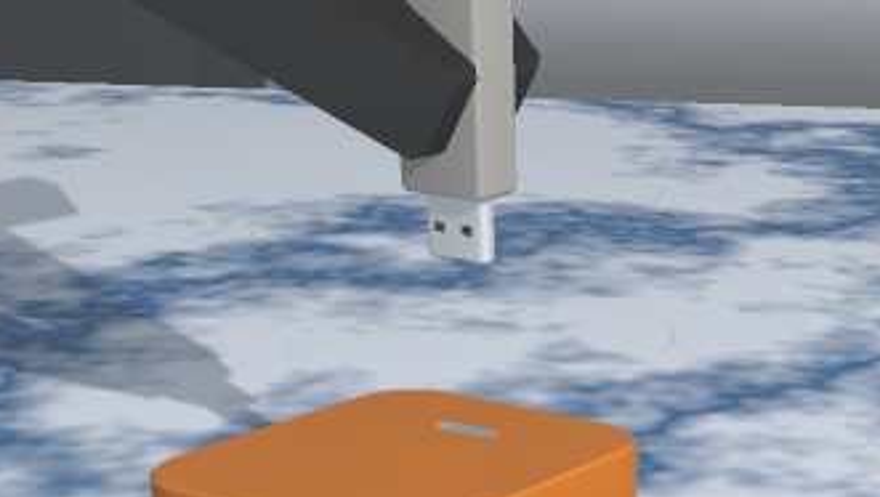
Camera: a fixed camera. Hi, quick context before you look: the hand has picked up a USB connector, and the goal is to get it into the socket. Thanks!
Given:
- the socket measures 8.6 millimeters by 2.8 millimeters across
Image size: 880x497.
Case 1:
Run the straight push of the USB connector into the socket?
Yes. It's lined up and straight, so guide it straight in.
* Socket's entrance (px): [467, 429]
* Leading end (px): [461, 257]
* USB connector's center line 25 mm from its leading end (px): [452, 15]
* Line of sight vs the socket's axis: 73.6 degrees
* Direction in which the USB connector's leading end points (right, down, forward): [-0.02, 0.91, 0.40]
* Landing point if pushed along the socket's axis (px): [468, 429]
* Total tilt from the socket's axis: 0.0 degrees
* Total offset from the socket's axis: 0 mm
